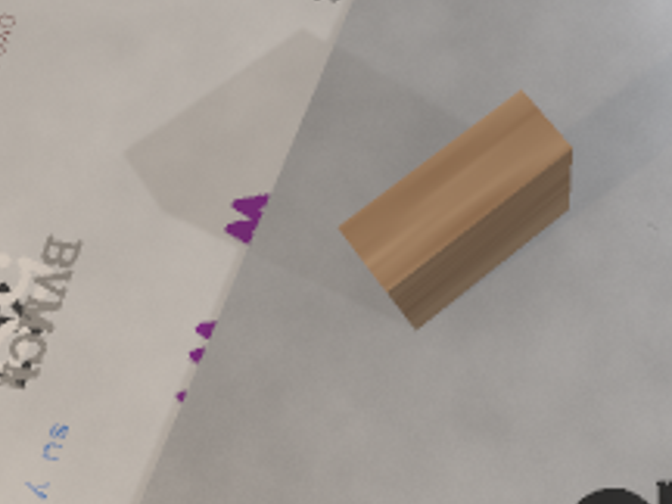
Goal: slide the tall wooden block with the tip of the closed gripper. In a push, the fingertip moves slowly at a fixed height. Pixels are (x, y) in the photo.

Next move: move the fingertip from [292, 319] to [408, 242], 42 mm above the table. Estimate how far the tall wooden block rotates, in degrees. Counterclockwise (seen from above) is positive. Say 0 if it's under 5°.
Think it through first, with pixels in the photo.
In the photo, it goes mostly right.
The center of mass is at [465, 217]. Projected to the push's height, it's at [462, 206].
The push's line passes through the center of mass.
Pushing right, through the center of mass, slides it with almost no turn.
Answer: 0
